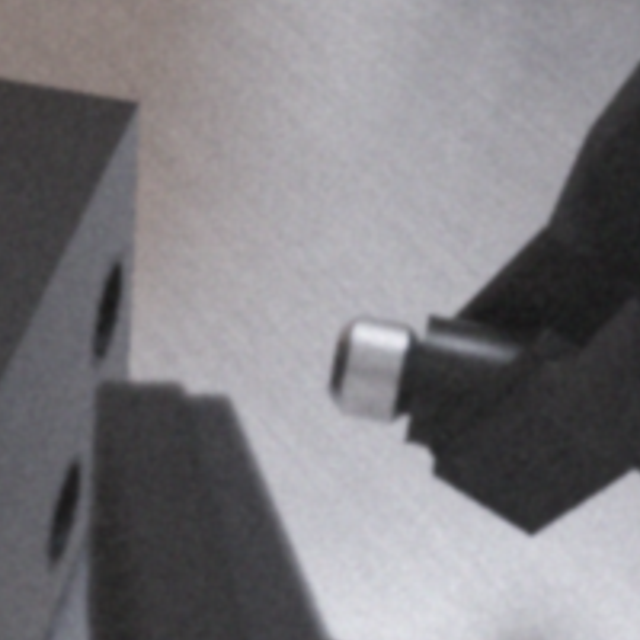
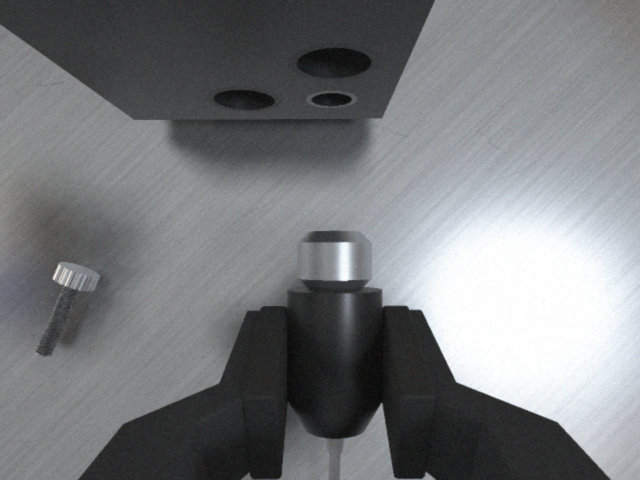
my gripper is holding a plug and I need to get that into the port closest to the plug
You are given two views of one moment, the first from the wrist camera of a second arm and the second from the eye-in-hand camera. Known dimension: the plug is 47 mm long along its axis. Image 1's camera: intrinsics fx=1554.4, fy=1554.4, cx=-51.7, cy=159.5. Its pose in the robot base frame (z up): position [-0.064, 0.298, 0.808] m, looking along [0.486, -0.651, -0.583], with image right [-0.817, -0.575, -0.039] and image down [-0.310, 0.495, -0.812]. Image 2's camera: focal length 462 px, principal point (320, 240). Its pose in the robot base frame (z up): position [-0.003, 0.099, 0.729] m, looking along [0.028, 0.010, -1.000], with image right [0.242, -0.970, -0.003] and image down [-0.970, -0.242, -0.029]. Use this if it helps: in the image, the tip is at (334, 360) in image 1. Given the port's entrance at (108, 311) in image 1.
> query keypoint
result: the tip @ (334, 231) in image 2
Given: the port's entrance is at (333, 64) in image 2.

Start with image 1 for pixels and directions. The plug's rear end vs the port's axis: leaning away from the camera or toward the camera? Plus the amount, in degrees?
0 degrees
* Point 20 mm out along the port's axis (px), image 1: (215, 334)
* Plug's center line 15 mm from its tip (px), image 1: (421, 379)
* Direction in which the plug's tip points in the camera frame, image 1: [-0.93, -0.18, 0.31]
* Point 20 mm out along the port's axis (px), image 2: (334, 144)
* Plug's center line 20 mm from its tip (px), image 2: (334, 314)
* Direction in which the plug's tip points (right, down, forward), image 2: [0.00, -1.00, 0.03]
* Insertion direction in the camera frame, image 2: [0.00, -1.00, 0.03]
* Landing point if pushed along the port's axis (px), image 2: (333, 64)
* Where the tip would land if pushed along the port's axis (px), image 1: (108, 311)
